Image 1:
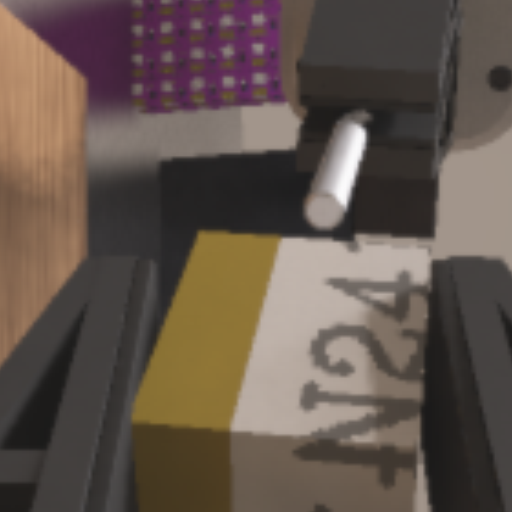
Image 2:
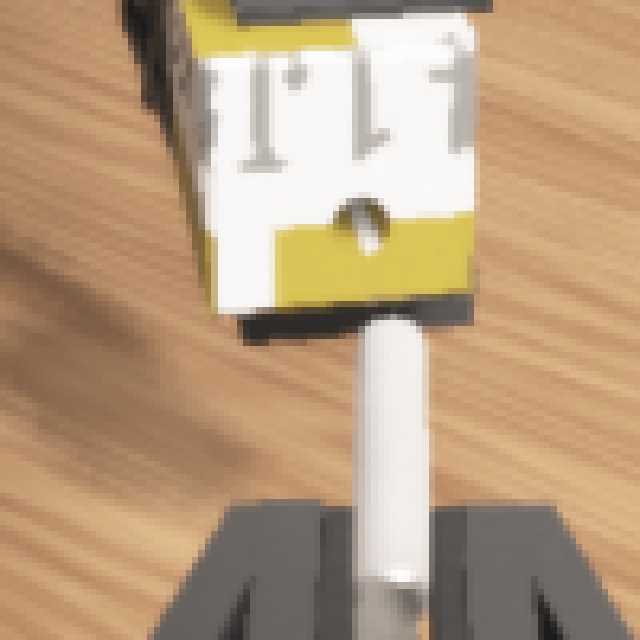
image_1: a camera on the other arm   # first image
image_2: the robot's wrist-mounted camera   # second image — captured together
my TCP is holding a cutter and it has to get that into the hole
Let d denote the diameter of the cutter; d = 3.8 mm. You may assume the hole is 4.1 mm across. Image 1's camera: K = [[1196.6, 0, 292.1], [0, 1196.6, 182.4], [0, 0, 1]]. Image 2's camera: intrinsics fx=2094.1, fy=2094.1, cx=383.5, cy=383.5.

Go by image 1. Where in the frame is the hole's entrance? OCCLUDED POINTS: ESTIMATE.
(278, 312)

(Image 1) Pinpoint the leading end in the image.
(323, 211)

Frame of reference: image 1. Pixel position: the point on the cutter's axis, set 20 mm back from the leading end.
(344, 149)

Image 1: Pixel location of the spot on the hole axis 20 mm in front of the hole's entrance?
(308, 189)

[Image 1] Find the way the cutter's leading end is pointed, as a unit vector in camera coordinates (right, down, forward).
[-0.14, 0.32, -0.94]

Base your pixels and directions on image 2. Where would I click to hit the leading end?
(390, 345)

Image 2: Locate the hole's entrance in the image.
(360, 225)

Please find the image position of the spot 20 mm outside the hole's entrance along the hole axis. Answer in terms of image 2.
(421, 381)

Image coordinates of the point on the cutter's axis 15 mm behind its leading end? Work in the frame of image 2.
(390, 490)

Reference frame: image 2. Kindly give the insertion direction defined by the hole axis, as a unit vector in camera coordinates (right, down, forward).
[-0.18, -0.50, 0.85]

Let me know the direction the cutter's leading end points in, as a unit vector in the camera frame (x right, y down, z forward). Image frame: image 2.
[0.01, -0.49, 0.87]

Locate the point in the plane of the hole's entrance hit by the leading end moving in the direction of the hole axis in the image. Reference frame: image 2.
(338, 204)

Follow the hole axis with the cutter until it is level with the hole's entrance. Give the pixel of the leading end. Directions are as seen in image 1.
(297, 328)

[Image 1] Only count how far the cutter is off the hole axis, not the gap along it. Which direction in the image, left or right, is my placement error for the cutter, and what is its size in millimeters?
Right, 2 mm

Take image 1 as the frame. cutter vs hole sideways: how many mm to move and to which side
2 mm, left

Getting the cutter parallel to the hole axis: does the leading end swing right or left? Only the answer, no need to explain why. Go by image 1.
right

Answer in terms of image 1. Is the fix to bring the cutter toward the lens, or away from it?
Toward the lens, 1 mm.

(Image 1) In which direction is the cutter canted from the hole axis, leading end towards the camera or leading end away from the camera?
towards

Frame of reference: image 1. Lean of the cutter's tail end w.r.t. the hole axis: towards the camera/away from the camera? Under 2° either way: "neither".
away

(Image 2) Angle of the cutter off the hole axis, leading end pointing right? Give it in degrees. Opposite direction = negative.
10

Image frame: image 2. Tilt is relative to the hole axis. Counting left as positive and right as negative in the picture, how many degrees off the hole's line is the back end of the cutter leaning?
10°
